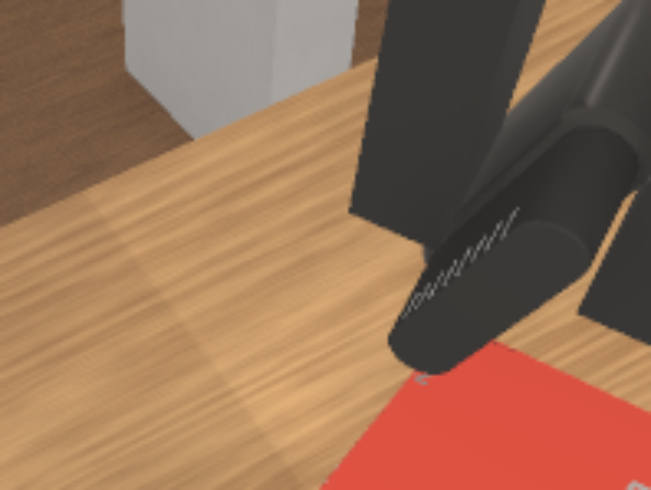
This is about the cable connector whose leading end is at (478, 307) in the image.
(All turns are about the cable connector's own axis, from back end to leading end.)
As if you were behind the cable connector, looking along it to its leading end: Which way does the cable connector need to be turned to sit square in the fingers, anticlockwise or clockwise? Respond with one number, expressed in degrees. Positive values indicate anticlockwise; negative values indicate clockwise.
-19

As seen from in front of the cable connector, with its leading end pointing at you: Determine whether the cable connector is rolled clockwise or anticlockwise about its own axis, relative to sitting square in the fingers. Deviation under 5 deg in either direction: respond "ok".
clockwise

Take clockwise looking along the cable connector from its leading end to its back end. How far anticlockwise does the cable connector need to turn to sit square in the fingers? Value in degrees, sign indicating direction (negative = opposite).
19
